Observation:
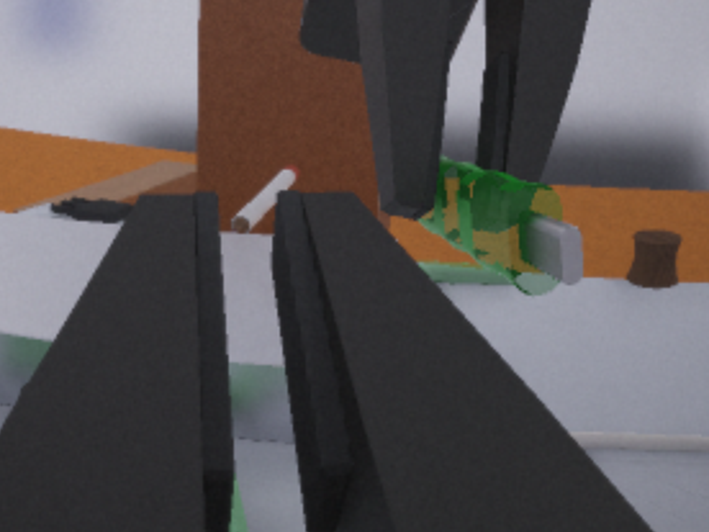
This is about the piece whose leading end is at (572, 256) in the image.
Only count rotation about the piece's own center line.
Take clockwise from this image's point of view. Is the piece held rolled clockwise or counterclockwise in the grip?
Counterclockwise
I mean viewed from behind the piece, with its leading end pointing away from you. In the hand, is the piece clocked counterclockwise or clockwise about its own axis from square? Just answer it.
Clockwise
